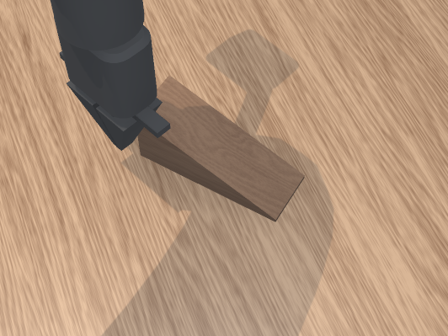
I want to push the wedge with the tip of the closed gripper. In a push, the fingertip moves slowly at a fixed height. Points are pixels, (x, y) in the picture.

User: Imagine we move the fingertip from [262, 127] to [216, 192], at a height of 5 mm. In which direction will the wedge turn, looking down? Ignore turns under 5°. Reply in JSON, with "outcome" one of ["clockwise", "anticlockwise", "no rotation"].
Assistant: {"outcome": "clockwise"}
